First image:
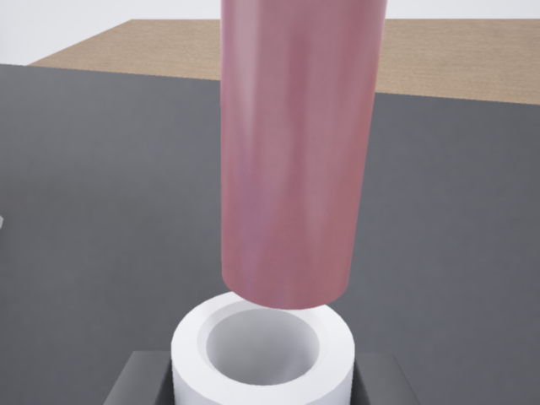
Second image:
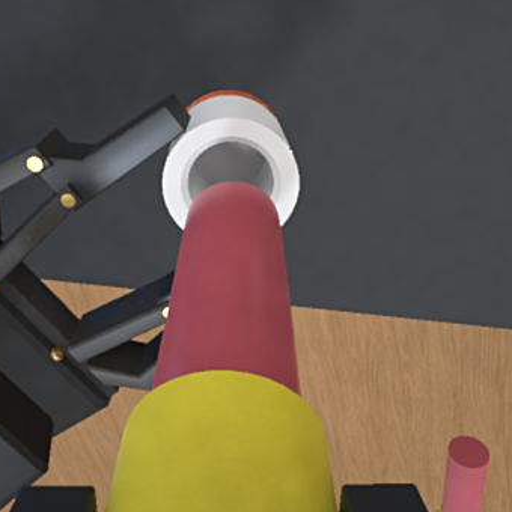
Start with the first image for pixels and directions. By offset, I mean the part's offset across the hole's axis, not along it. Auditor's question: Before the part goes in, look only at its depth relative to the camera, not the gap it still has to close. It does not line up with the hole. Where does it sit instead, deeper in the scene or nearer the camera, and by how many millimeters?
Nearer the camera, 2.9 mm

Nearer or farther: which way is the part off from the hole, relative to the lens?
Nearer

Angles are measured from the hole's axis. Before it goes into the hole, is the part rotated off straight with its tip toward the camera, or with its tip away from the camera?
It's rotated with its tip away from the camera.

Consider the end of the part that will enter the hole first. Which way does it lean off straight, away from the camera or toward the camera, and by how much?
Away from the camera, 4°

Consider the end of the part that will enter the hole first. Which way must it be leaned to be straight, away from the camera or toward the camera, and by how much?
Toward the camera, 4°

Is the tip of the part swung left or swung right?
It's swung left.

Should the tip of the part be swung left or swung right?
It should be swung right.

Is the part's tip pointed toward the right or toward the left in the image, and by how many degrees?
Toward the left, 2°

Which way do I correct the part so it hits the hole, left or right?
left

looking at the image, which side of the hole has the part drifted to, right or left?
right
